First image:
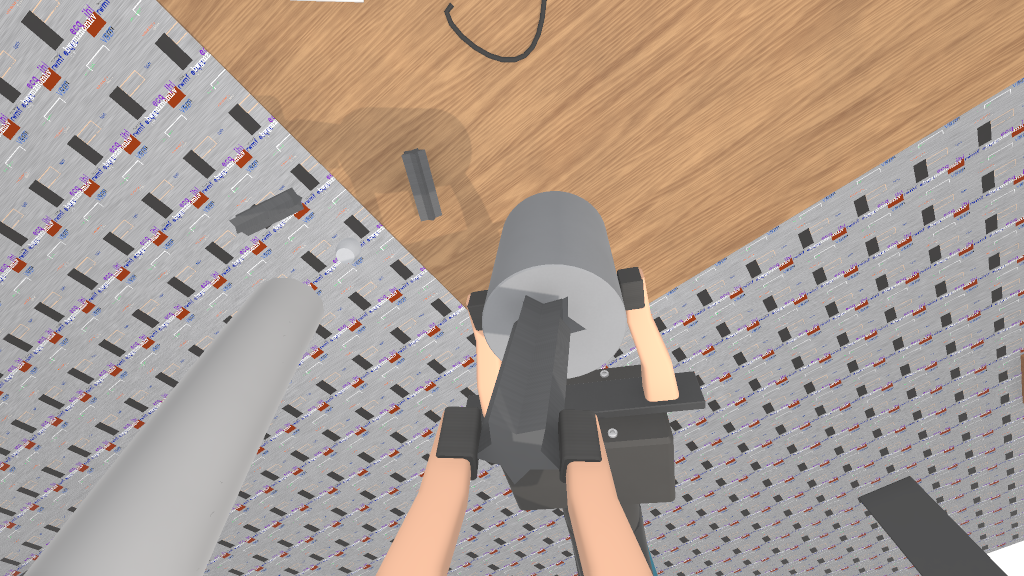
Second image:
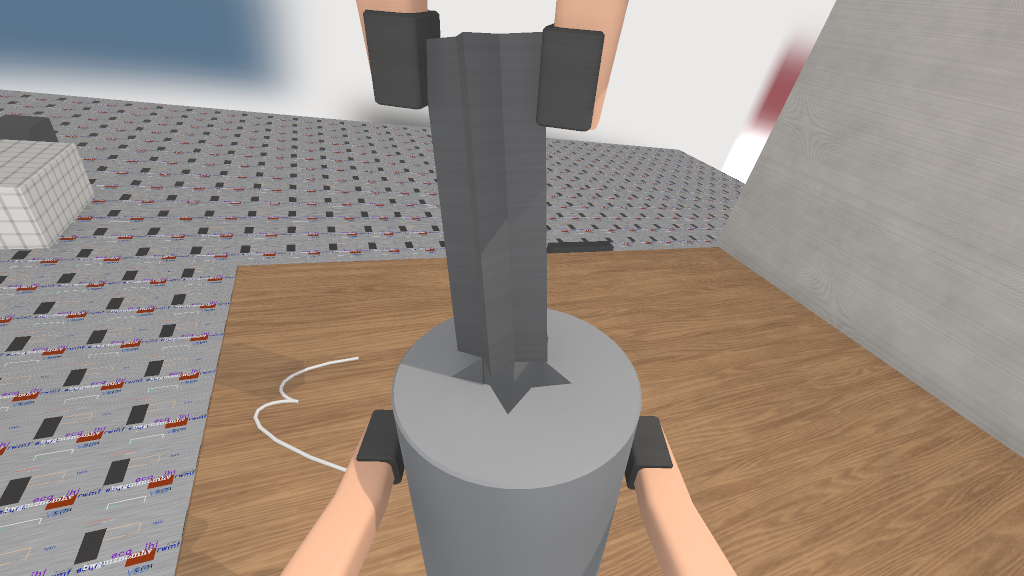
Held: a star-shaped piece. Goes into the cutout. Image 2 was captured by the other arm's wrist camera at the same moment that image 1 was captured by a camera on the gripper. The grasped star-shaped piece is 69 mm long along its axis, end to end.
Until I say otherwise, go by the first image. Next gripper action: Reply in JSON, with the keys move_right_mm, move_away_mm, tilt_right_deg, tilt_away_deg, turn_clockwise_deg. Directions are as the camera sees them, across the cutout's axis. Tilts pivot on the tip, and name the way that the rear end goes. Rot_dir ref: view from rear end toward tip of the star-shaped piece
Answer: {"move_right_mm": 2.9, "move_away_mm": 4.2, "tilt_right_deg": 5, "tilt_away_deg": 6, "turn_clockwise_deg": -11}
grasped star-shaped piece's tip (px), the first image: (542, 318)
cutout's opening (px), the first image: (549, 323)
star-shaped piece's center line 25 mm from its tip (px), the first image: (535, 354)
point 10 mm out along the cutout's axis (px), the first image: (549, 339)
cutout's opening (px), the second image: (512, 366)
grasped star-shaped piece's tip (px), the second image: (505, 347)
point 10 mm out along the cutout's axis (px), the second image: (513, 335)
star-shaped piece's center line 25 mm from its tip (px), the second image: (500, 257)
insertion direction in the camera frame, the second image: [-0.02, 0.84, 0.55]
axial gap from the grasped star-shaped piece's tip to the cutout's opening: 2.0 mm
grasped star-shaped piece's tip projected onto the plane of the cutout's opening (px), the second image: (505, 353)
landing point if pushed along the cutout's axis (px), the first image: (542, 315)
